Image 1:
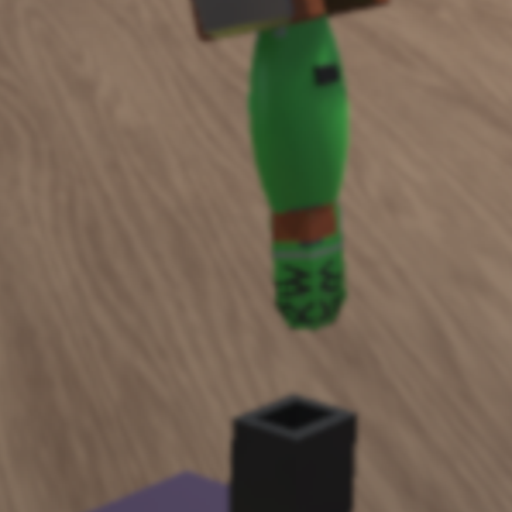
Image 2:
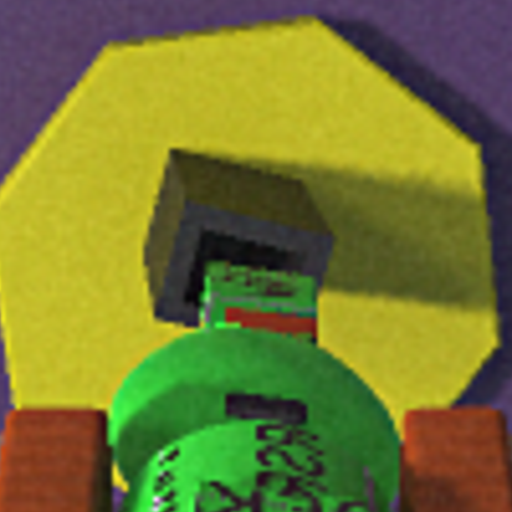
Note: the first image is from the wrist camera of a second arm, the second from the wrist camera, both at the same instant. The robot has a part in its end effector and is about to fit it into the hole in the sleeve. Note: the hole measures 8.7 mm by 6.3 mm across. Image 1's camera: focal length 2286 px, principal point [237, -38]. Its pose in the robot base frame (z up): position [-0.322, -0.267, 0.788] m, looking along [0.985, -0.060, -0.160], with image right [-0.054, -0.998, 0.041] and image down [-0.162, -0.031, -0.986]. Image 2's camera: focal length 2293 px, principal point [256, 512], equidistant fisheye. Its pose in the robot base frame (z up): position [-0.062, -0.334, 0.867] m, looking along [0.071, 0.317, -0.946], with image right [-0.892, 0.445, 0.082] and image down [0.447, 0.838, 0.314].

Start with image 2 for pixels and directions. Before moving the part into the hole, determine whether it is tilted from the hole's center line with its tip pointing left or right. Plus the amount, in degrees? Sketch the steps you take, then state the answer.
Tip at [255, 290]
30 mm back along its center line: [255, 465]
If it were straight, that would be at [295, 397]
The difference has a component of 39.0 px left
At about 16.0 px/mm, that's 39.0 / 16.0 = 2.4 mm
Its rear end leans asin(2.4 / 30) = 5° that way, so its tip points right
Answer: right, 5°
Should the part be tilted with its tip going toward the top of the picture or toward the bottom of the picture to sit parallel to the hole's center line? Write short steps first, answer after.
Tip at [255, 290]
30 mm back along its center line: [255, 465]
If it were straight, that would be at [295, 397]
The difference has a component of 68.7 px toward the bottom of the picture
At about 15.41 px/mm, that's 68.7 / 15.41 = 4.5 mm
Its rear end leans asin(4.5 / 30) = 9° that way, so its tip points toward the top of the picture
Answer: down
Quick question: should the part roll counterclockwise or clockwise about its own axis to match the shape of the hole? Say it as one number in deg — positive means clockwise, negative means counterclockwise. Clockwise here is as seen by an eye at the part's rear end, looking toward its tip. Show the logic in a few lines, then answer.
Across its tip, its midline runs from [223, 285] to [288, 294]
Matched to the hole, that would run from [223, 281] to [287, 298]
So it's rolled about 7° counterclockwise
Answer: 7
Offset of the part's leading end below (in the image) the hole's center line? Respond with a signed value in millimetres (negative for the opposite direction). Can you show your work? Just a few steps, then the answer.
Tip at [255, 290], hole at [244, 278]
Gap along the axis ≈ 11.6 mm
Pushed straight in, it lands at [243, 257]
Its miss has a component of 20.8 px toward the top of the picture
Scale that way ≈ 12.27 px/mm
Offset = 20.8 / 12.27 = 1.7 mm
Answer: -1.7
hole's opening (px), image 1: [295, 415]
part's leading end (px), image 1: [312, 326]
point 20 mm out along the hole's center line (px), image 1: [302, 257]
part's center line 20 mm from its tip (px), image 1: [302, 161]
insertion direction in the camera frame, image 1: [-0.04, 0.99, 0.16]
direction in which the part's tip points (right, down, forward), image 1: [0.06, 1.00, 0.03]
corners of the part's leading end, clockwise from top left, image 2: [226, 264], [292, 273], [285, 315], [219, 306]
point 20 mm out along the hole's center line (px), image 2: [266, 339]
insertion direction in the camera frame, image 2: [-0.08, -0.31, 0.95]
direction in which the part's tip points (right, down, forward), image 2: [0.00, -0.45, 0.89]
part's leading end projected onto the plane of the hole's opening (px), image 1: [308, 418]
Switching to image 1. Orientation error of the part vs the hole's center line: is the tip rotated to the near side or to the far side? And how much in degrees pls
near side, 7°
